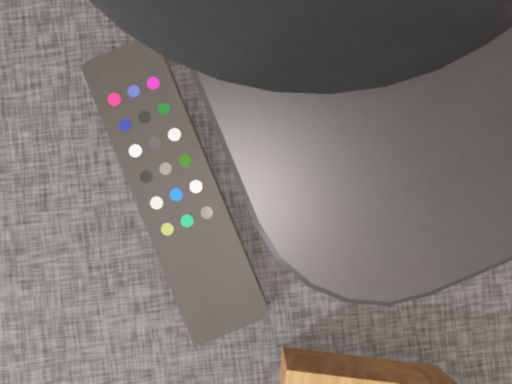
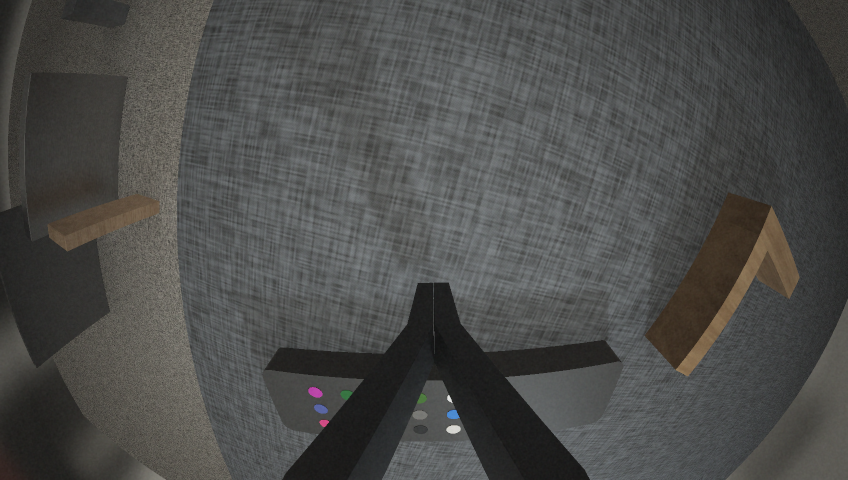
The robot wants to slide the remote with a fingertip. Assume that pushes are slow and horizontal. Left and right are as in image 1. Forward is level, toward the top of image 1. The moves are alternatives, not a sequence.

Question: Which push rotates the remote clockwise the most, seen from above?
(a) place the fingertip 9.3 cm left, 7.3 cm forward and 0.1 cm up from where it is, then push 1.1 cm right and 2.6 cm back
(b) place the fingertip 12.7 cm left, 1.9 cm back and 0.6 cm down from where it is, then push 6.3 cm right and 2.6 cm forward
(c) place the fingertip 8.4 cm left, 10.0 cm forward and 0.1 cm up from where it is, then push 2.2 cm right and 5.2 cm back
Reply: (b)

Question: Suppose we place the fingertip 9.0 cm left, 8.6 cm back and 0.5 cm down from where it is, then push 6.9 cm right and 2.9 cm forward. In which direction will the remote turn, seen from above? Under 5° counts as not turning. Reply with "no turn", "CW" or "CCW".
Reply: CCW
